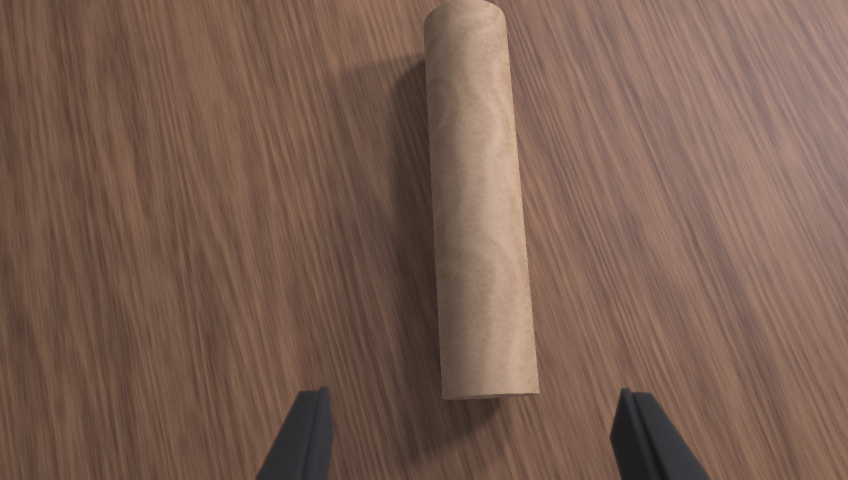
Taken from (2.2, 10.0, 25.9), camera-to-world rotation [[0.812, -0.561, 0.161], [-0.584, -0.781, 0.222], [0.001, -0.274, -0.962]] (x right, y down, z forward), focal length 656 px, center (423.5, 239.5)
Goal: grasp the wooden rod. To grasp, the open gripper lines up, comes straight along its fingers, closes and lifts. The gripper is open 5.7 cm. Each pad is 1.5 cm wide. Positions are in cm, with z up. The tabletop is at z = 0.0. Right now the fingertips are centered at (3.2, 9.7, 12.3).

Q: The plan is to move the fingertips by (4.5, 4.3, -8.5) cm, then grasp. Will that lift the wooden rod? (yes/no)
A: no

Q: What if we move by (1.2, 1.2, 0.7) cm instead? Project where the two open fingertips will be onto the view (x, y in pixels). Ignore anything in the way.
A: (346, 324) and (634, 325)

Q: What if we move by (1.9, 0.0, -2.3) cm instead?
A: (409, 366) and (648, 367)

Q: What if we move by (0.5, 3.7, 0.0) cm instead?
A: (254, 251) and (519, 252)

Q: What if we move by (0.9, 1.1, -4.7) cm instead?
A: (360, 362) and (567, 363)

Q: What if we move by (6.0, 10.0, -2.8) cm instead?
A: (327, 0) and (522, 1)

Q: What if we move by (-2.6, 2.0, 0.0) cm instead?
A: (170, 405) and (452, 406)
